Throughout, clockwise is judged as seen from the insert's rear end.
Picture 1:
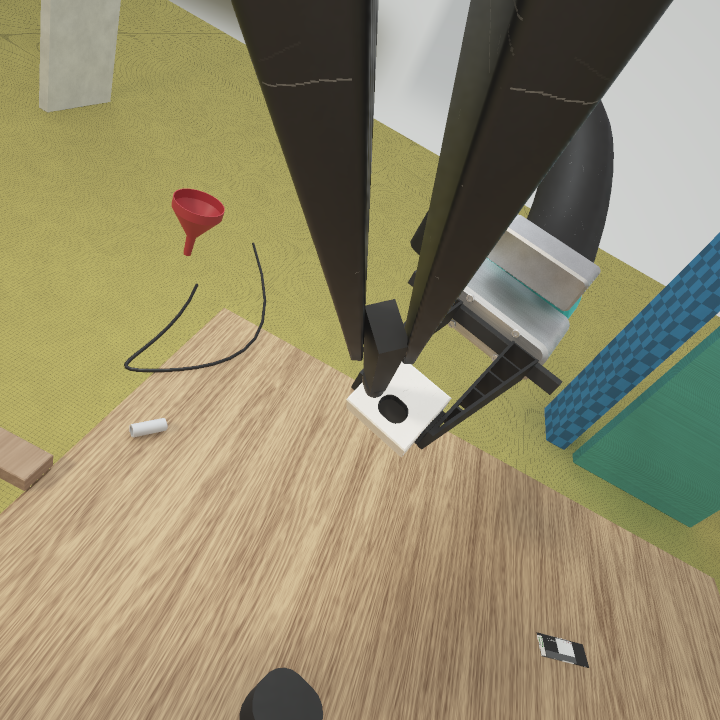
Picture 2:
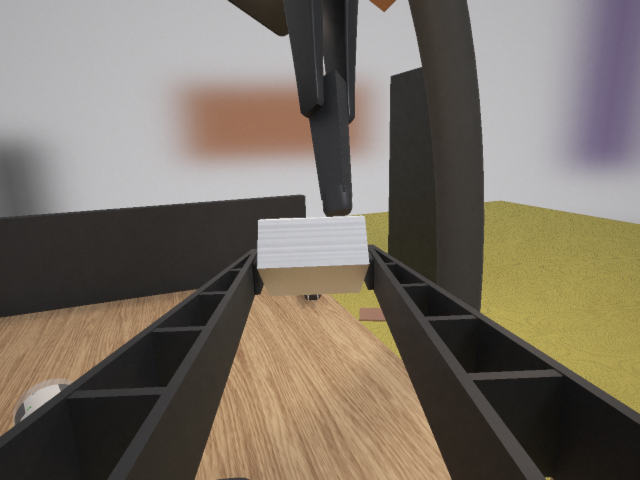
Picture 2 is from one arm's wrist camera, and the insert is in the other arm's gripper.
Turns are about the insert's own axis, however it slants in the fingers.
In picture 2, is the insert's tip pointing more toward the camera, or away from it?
toward

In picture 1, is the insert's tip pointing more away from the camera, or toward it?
away

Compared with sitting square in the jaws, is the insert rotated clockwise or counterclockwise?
counterclockwise

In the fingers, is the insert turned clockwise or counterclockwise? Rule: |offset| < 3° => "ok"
counterclockwise
